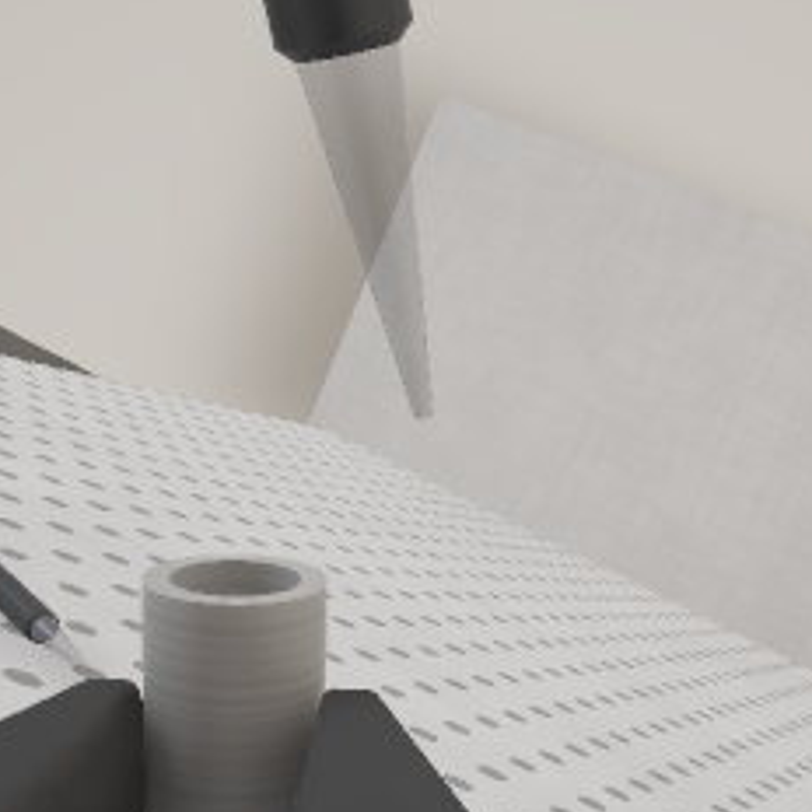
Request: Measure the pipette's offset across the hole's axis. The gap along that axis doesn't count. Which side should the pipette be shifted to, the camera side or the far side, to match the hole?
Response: The far side, 11.0 mm.
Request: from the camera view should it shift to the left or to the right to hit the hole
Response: to the left
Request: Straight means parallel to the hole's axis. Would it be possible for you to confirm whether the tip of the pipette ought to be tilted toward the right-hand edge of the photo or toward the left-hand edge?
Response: It ought to be tilted toward the left-hand edge.
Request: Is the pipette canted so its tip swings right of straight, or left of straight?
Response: Right
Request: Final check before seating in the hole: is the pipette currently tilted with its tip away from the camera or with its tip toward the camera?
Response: It is tilted with its tip 8° away from the camera.
